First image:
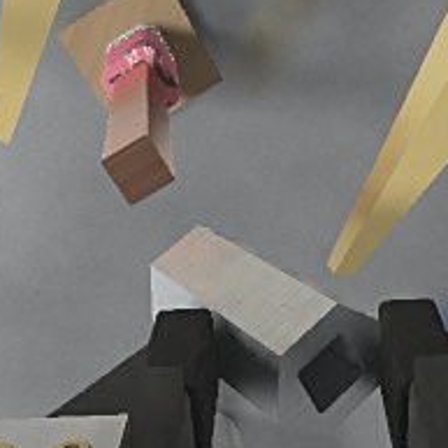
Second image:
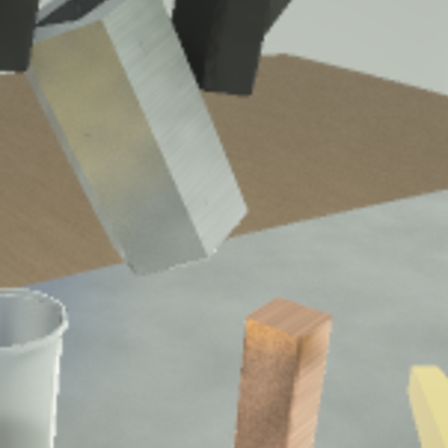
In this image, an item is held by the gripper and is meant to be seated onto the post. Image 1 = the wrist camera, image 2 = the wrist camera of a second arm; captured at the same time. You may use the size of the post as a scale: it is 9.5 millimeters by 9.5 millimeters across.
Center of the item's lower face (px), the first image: [198, 282]
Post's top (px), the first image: [138, 170]
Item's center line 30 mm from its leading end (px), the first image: [298, 349]
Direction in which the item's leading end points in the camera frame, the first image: [-0.58, -0.39, 0.72]
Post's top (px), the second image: [289, 316]
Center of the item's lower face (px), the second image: [179, 230]
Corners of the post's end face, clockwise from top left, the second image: [244, 317], [278, 296], [334, 315], [302, 338]
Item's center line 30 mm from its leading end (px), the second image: [100, 59]
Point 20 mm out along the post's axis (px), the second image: [305, 183]
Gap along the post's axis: 7 mm
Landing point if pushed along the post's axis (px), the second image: [177, 274]
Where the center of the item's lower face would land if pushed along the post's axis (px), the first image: [196, 266]

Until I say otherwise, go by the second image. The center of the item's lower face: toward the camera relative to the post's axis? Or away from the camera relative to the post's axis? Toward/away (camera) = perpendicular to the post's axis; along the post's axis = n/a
Away

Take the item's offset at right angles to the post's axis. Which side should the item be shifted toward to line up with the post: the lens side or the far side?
the lens side

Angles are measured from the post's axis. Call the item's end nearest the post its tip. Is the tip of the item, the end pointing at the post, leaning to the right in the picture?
Yes

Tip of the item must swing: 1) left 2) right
1

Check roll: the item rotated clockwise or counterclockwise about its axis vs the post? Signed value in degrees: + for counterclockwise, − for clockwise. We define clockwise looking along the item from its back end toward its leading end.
-1

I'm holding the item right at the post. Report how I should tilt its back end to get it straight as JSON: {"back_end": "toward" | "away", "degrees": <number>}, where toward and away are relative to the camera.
{"back_end": "away", "degrees": 15}

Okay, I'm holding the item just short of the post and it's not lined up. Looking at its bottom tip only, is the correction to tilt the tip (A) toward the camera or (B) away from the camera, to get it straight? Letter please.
A

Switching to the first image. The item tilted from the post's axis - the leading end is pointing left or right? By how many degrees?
Left, 27°

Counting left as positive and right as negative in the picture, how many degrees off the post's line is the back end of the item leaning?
-27°
